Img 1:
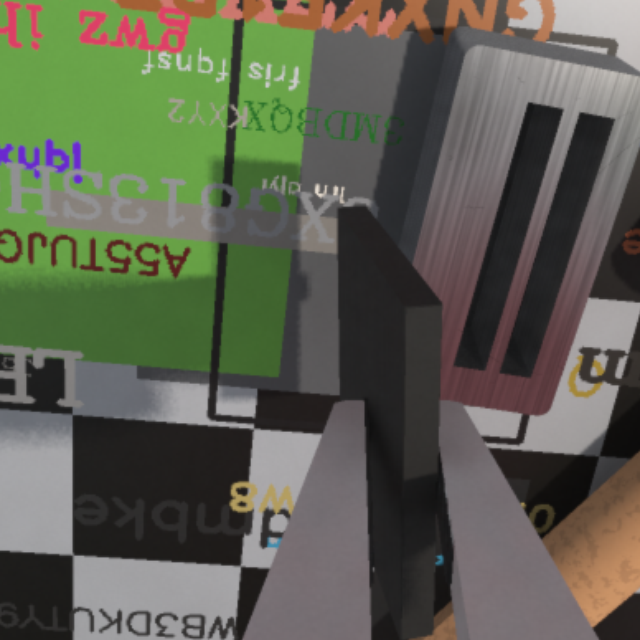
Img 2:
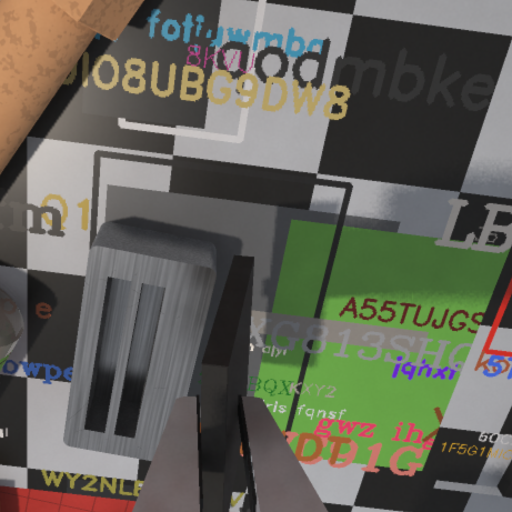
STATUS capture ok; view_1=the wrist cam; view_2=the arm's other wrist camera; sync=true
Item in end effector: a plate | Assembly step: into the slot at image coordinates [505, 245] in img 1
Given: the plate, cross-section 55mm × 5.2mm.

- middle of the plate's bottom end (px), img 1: x=352, y=344
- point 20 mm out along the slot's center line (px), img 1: x=527, y=291
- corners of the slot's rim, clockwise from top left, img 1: x=527, y=102, x=564, y=108, x=485, y=371, x=453, y=366
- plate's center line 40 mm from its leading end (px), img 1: x=408, y=460
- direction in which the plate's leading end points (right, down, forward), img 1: [-0.20, -0.32, 0.92]
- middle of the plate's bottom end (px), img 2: x=240, y=343
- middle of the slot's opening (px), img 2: x=138, y=366
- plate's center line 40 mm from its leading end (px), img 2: x=217, y=446
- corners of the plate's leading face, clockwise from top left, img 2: x=234, y=254, x=254, y=256, x=245, y=418, x=228, y=416
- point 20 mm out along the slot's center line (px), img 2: x=130, y=406
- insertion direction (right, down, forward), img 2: [0.04, -0.45, 0.89]
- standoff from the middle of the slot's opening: 10.7 mm
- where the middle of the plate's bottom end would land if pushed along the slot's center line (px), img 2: x=238, y=324
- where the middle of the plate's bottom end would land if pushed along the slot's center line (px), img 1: x=350, y=318

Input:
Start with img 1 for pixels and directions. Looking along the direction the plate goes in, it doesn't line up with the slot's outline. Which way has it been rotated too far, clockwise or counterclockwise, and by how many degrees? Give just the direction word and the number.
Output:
counterclockwise 11

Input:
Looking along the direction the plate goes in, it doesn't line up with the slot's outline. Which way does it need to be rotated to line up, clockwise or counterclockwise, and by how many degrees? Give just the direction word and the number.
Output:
clockwise 11

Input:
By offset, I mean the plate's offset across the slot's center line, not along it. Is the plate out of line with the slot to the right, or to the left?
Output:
left

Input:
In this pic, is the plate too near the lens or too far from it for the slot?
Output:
Too far

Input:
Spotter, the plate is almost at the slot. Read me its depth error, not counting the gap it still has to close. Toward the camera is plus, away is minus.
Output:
-6.9 mm

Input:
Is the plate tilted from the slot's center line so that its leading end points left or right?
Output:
left

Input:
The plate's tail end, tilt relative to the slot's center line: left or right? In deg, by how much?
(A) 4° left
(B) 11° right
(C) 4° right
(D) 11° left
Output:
B

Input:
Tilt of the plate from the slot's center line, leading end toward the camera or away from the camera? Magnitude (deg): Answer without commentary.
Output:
away, 1°
